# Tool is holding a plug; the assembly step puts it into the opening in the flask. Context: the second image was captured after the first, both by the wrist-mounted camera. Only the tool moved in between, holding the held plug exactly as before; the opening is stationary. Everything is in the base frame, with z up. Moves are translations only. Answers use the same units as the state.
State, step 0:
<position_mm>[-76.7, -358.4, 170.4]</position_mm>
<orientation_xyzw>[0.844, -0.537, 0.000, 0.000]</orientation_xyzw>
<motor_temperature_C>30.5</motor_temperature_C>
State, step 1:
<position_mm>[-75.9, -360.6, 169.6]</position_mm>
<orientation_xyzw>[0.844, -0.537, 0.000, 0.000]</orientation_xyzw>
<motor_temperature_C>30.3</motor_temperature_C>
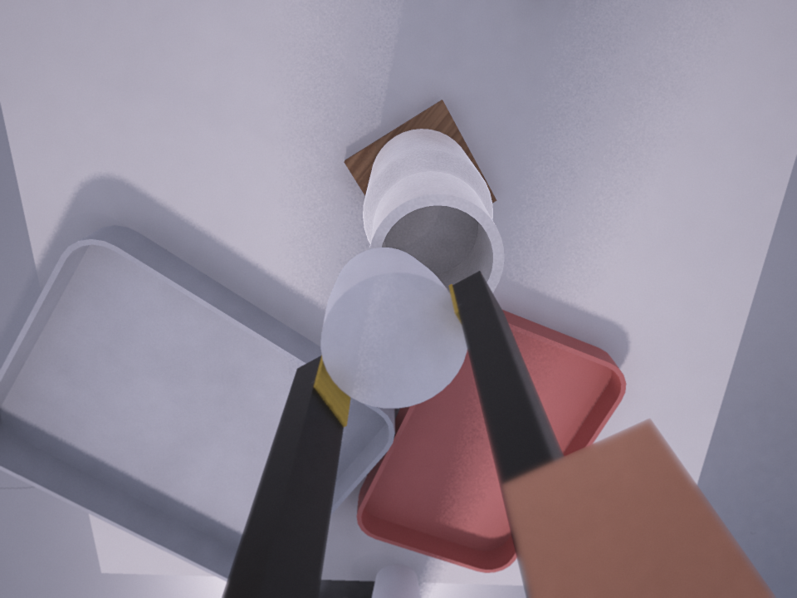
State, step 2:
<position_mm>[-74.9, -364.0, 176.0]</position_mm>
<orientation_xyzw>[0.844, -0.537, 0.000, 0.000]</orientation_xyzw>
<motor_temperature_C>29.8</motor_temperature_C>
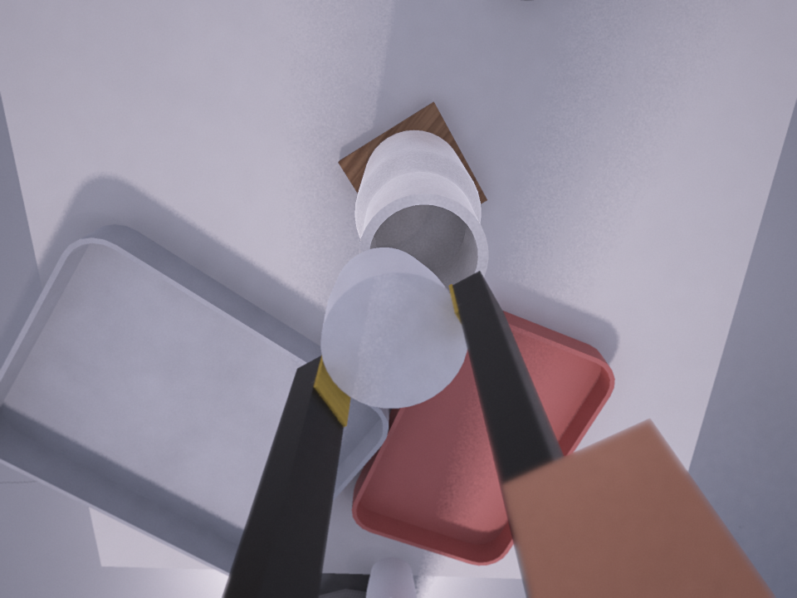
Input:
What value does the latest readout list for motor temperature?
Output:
29.8 C
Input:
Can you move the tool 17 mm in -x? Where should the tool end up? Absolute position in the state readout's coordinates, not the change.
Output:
[-91.9, -364.0, 176.0]
